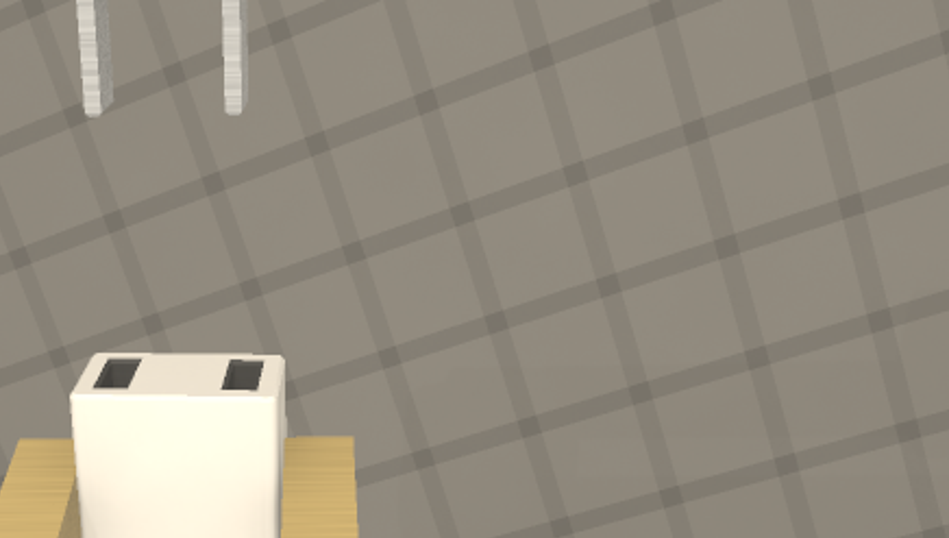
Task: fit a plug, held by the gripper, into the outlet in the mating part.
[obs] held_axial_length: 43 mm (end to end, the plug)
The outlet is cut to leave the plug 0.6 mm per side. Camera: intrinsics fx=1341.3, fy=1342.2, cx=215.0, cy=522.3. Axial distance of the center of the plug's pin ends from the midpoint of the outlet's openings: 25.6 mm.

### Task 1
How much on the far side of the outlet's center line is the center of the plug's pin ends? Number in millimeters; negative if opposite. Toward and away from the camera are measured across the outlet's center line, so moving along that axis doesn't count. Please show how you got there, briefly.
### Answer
Tip at [168, 110], outlet at [180, 373]
Gap along the axis ≈ 25.6 mm
Pushed straight in, it lands at [180, 373]
Its miss has a component of 0.0 px farther from the camera
Scale that way ≈ 3.57 px/mm
Offset = 0.0 / 3.57 = 0.0 mm
Answer: 0.0

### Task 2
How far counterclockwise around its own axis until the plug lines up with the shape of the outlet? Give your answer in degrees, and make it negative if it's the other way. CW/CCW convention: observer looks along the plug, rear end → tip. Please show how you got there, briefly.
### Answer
Across its tip, its midline runs from [91, 111] to [245, 109]
Matched to the outlet, that would run from [91, 111] to [245, 109]
So it's rolled about 0°
Answer: 0

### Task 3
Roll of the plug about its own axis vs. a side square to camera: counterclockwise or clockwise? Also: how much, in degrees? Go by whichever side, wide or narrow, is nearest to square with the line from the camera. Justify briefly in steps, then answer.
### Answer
Across its tip, its midline runs from [91, 111] to [245, 109]
Square to the camera, that would run from [90, 113] to [245, 107]
So it's rolled about 9° clockwise
Answer: Clockwise, 9°

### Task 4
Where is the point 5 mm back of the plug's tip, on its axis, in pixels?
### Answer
[165, 53]

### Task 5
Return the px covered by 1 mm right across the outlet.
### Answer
10.0

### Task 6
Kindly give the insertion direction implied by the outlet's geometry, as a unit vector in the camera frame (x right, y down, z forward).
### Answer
[0.03, 0.89, 0.46]

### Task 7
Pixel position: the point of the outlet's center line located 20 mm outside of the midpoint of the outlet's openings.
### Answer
[171, 172]

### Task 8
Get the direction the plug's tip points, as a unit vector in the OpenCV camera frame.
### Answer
[0.03, 0.89, 0.46]

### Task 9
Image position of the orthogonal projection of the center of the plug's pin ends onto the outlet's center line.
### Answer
[168, 110]
